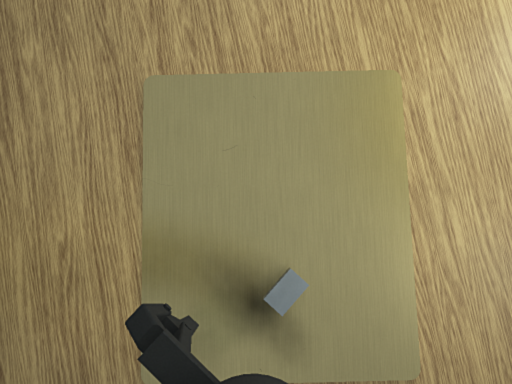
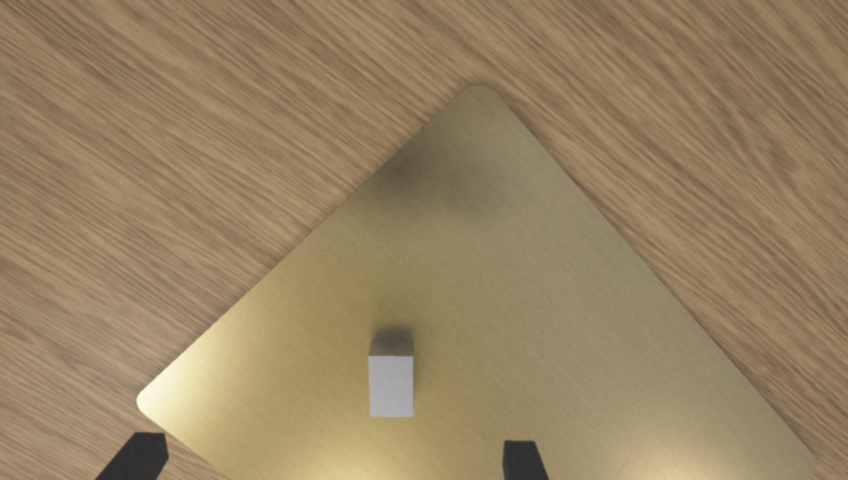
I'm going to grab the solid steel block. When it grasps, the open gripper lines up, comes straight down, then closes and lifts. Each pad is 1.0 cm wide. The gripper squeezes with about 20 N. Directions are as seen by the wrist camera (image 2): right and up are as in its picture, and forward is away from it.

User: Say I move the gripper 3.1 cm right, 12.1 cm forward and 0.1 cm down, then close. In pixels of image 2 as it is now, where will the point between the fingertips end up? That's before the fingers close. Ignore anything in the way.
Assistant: (433, 365)

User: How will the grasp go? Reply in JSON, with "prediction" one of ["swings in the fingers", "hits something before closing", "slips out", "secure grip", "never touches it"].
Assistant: {"prediction": "secure grip"}

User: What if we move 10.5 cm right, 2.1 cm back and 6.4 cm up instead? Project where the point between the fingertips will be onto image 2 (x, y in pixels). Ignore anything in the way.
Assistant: (733, 228)

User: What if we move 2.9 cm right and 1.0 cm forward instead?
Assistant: (435, 438)

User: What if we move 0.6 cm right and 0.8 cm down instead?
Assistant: (356, 476)

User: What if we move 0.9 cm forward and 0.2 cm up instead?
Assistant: (339, 432)
